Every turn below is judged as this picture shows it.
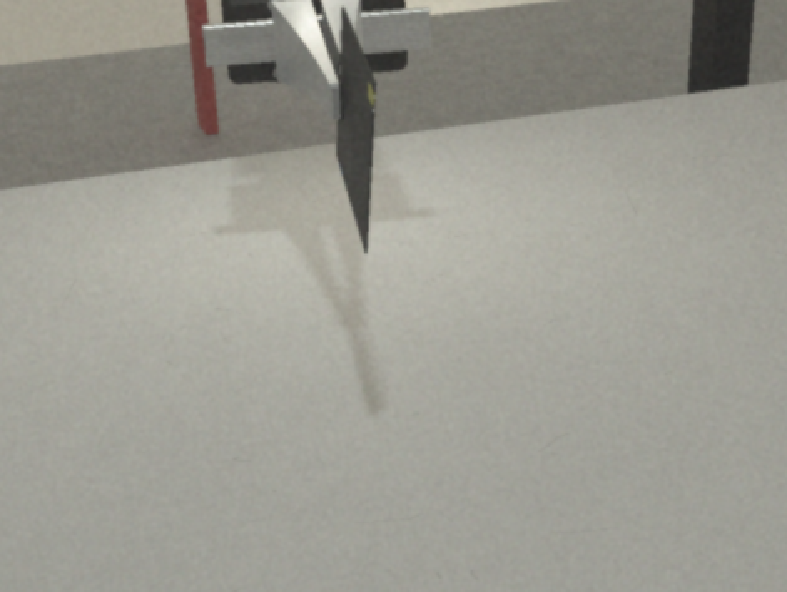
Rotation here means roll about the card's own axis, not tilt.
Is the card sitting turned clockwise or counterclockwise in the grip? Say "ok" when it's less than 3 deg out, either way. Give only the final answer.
clockwise
